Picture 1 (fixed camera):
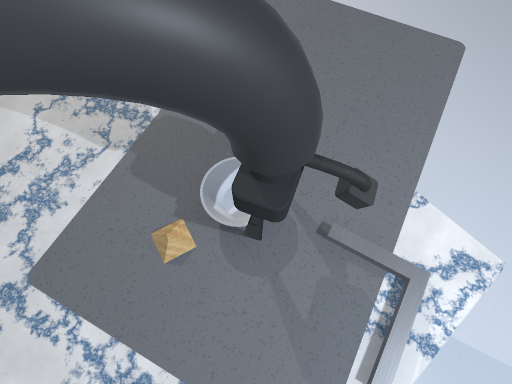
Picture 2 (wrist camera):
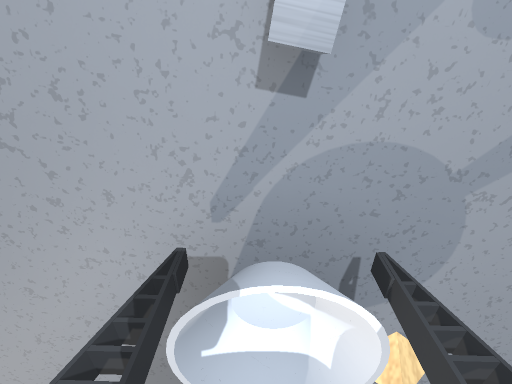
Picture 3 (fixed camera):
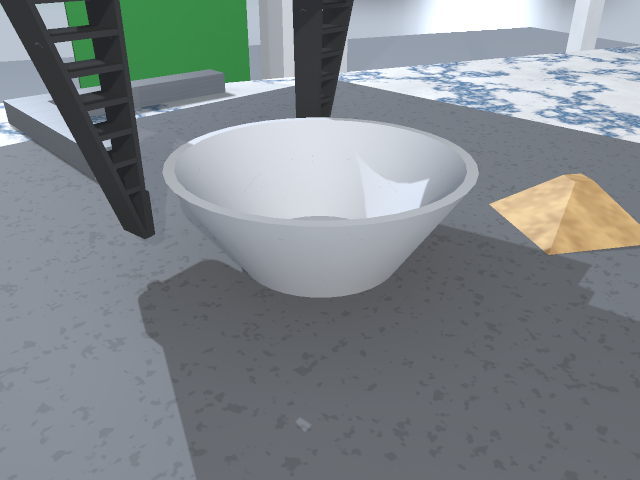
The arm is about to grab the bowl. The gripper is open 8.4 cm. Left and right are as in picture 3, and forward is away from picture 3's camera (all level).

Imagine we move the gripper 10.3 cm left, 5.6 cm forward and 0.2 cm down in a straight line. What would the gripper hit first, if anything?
Nothing
